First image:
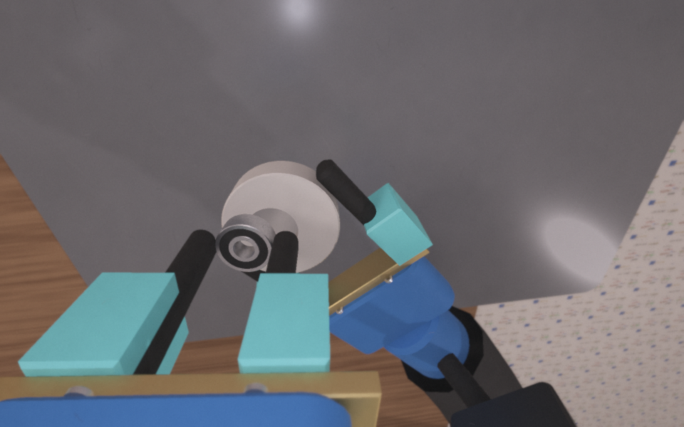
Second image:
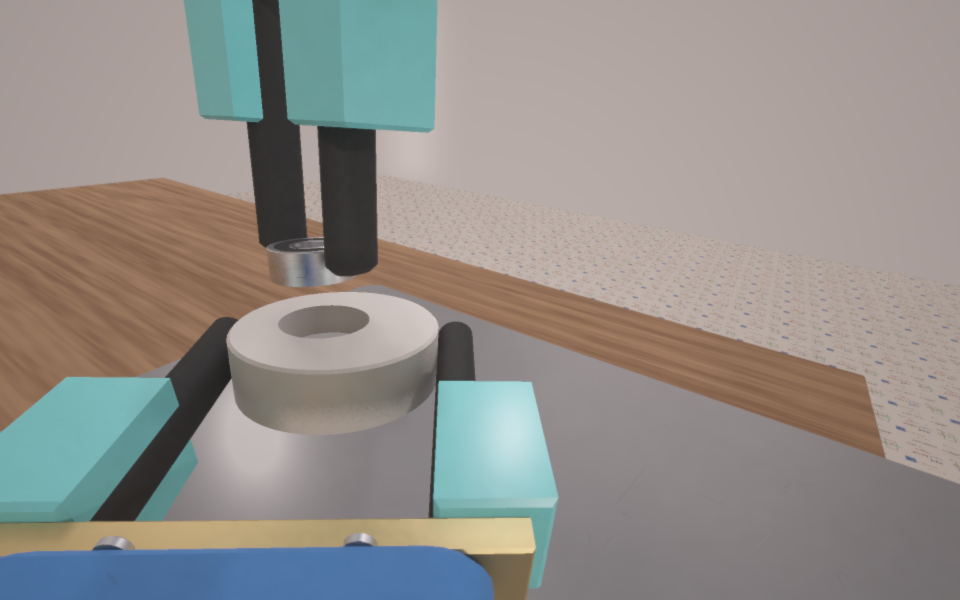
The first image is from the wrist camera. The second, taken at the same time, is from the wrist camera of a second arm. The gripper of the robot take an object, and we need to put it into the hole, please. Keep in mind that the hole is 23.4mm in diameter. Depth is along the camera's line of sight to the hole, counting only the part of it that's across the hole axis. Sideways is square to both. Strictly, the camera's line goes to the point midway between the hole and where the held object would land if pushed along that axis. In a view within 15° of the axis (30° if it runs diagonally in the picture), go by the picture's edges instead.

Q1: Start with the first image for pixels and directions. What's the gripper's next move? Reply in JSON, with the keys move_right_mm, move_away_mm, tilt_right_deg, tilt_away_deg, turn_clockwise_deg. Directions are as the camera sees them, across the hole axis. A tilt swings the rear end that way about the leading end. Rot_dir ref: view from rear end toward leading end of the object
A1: {"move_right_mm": 8.5, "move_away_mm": 0.2, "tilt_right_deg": 3, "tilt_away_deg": -1, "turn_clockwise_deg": 0}
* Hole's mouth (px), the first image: (272, 231)
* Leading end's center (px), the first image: (249, 237)
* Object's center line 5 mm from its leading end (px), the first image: (246, 244)
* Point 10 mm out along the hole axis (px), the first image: (269, 243)
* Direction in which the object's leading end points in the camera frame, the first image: [0.01, -0.47, 0.88]
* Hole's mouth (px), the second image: (325, 320)
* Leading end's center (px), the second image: (315, 275)
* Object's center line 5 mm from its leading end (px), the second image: (313, 257)
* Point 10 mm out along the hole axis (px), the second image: (323, 285)
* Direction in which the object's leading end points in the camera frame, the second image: [-0.01, 0.95, 0.31]
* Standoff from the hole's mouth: 1.02 cm
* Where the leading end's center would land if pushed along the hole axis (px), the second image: (317, 310)
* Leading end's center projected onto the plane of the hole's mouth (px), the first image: (253, 225)
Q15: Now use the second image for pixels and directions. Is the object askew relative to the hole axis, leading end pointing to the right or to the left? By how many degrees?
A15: Right, 2.1°
